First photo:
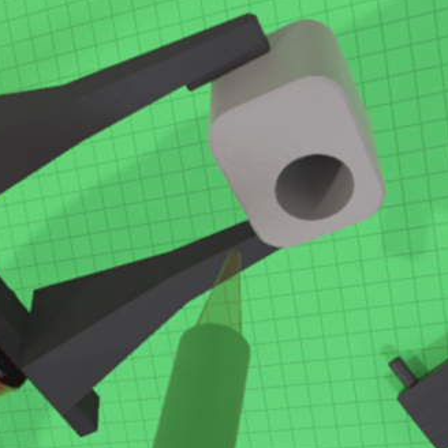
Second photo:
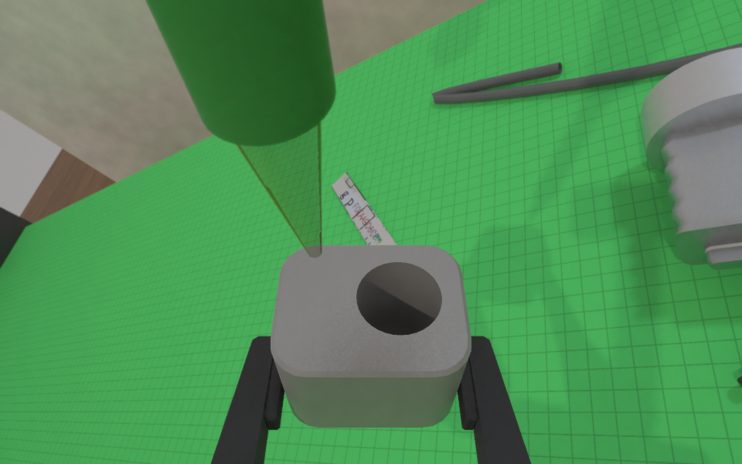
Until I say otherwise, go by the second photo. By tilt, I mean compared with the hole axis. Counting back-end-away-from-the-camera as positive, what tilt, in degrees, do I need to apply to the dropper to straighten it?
6 degrees
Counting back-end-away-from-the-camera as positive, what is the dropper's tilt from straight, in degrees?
-6 degrees
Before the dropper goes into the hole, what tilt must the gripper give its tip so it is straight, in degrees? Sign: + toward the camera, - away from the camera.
+6°
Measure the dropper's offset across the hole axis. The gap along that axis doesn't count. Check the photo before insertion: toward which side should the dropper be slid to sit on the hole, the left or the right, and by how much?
The right, 11.5 mm
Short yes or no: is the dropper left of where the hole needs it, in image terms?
Yes
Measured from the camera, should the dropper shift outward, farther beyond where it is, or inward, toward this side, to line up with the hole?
Outward
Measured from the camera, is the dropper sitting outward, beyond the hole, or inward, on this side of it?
Inward
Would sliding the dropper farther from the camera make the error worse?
No
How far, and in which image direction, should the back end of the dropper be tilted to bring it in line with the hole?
4° to the right
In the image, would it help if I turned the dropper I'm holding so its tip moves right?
No
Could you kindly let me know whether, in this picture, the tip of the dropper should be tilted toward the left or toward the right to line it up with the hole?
The tip should be tilted toward the left.
